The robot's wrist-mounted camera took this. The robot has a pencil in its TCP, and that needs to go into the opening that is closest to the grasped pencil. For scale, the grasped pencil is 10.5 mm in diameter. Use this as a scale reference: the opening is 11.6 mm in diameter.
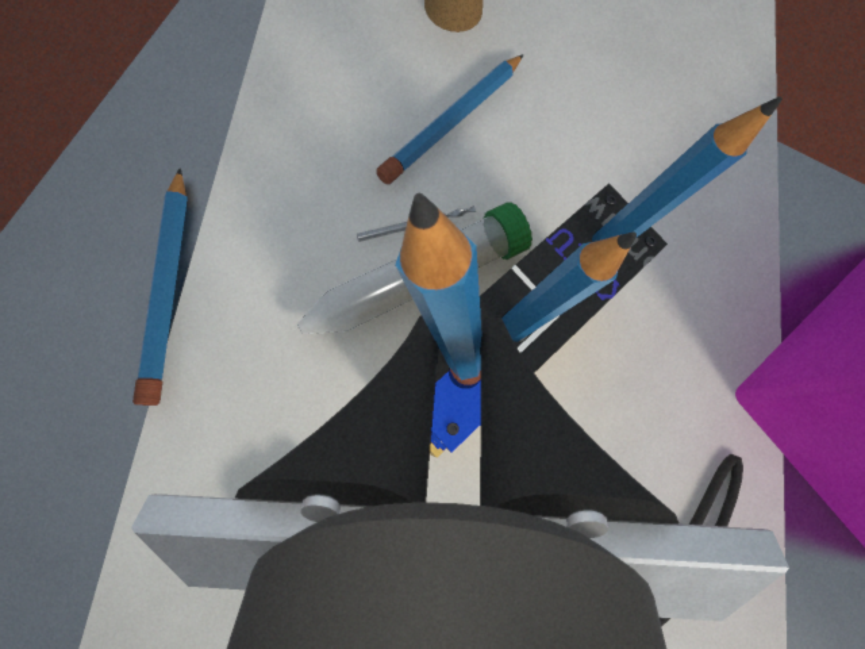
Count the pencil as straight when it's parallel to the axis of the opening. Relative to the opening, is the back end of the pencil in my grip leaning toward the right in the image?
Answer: No

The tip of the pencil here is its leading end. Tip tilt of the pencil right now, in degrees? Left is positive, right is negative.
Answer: -13°

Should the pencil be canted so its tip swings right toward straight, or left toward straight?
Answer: Left
